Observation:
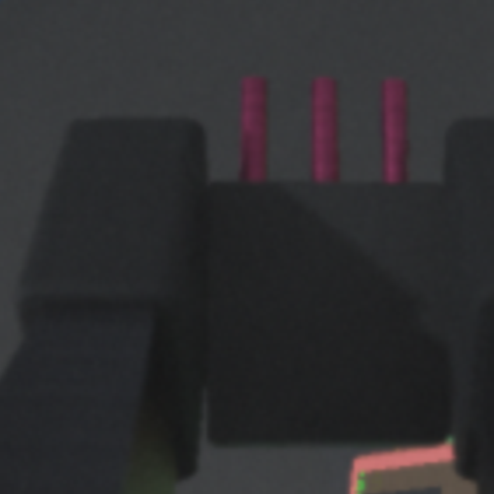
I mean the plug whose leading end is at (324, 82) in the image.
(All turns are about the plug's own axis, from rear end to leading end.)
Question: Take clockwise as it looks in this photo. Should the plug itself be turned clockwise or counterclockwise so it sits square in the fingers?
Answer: counterclockwise

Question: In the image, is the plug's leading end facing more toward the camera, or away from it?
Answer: away
